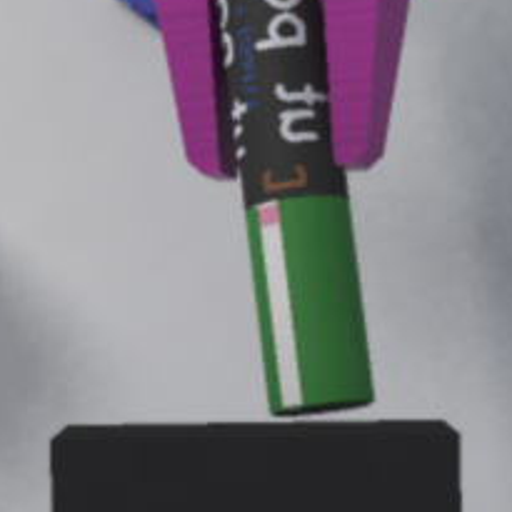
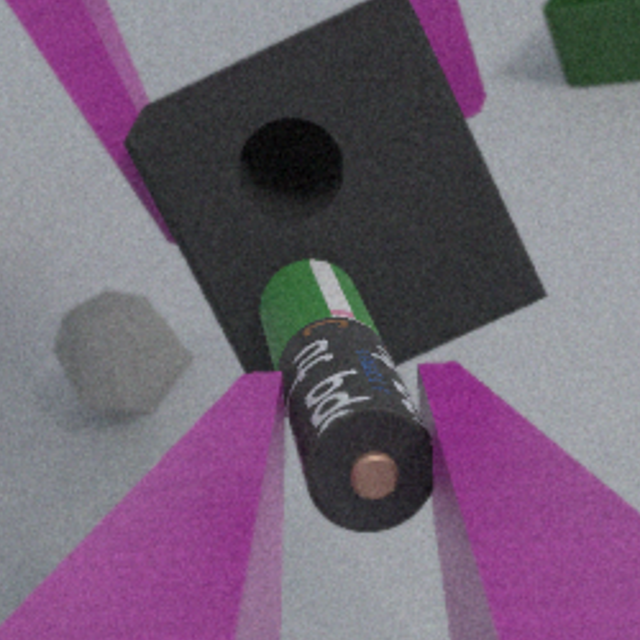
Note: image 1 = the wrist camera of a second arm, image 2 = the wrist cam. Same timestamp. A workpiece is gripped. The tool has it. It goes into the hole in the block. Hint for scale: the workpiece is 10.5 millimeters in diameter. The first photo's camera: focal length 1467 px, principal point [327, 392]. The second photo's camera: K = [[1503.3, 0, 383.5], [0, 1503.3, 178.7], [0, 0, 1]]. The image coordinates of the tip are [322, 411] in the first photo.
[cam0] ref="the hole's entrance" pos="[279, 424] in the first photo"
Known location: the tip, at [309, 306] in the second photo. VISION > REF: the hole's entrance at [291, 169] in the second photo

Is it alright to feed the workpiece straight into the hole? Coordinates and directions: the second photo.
No. Swing the workpiece's rear end 6° left, pivoting on its tip. Move the workpiece 2.0 mm left and 14.5 mm to the near side. Then push it straight in.
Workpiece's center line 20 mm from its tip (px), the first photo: [297, 210]
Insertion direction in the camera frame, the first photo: [0.02, 1.00, -0.05]
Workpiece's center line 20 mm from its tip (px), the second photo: [333, 369]
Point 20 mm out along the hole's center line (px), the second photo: [289, 219]
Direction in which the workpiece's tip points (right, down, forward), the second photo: [-0.16, -0.21, 0.96]
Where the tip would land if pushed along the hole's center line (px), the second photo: [309, 301]
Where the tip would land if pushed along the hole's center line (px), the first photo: [323, 428]
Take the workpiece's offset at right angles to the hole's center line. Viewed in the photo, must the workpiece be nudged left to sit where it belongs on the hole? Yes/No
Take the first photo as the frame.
Yes
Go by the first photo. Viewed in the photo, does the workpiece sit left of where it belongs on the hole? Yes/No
No
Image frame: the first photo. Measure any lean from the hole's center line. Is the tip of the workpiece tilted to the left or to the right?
The tip is tilted to the right.
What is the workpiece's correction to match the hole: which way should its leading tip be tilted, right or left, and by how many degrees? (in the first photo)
Left, 6 degrees
